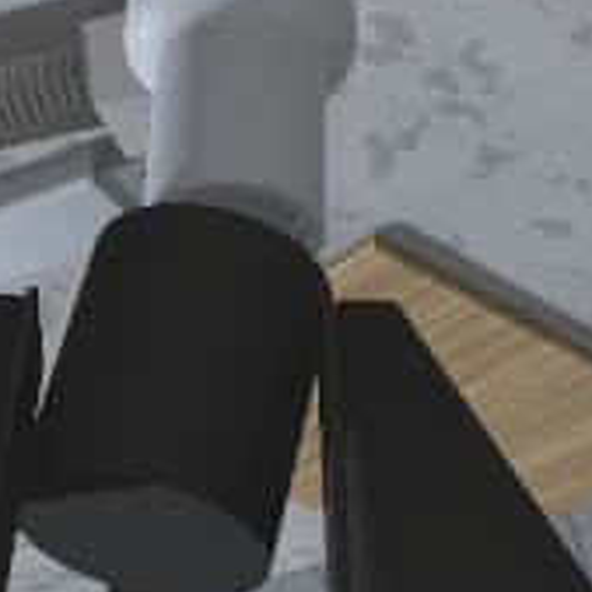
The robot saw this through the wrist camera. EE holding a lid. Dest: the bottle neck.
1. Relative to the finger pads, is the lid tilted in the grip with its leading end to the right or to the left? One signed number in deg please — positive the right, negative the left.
12

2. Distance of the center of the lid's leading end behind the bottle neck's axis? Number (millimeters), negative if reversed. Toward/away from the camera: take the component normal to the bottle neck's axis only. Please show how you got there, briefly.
Leading end at (212, 277), bottle neck at (234, 236)
Gap along the axis ≈ 3.8 mm
Pushed straight on, it lands at (214, 235)
Its miss has a component of 0.8 px toward the viewer
Scale that way ≈ 8.02 px/mm
Offset = 0.8 / 8.02 = 0.1 mm
Answer: -0.1

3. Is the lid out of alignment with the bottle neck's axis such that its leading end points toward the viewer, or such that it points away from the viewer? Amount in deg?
toward, 1°

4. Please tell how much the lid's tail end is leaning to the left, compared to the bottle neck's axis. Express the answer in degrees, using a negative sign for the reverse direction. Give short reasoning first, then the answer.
Leading end at (212, 277)
20 mm back along its center line: (145, 517)
If it were straight, that would be at (202, 524)
The difference has a component of 57.4 px to the left
At about 15.12 px/mm, that's 57.4 / 15.12 = 3.8 mm
Its tail end leans asin(3.8 / 20) = 11° that way, so its leading end points to the right
Answer: 11

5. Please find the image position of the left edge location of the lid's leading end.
(94, 253)

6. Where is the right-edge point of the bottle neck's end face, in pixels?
(325, 240)

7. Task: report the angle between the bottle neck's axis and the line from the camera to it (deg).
54°

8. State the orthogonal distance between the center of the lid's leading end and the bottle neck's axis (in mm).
1.4 mm
